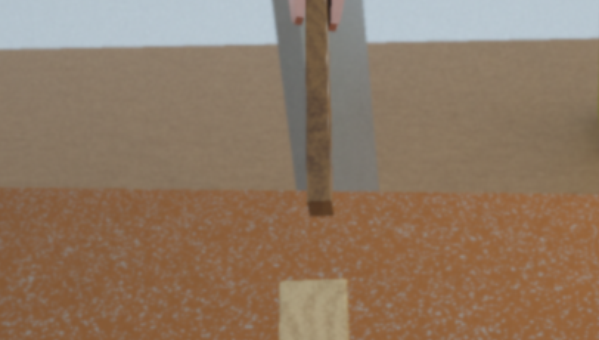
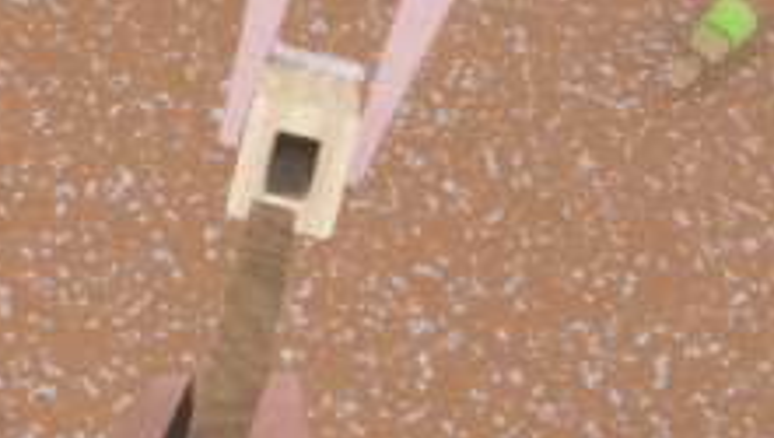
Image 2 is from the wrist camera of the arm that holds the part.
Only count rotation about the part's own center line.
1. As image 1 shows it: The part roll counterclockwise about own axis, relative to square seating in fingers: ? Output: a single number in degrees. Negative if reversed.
18
